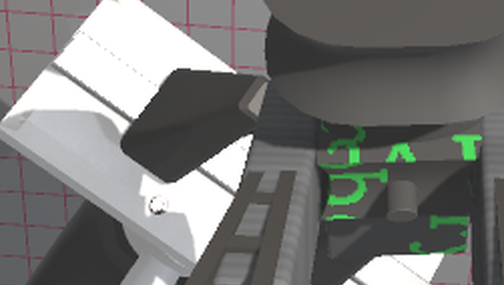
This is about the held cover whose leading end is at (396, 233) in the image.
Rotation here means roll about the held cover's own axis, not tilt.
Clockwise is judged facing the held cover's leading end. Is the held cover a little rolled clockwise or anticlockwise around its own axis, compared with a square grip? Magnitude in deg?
4.6 degrees clockwise

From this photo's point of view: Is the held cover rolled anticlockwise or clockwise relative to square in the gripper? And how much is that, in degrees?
4.6 degrees anticlockwise
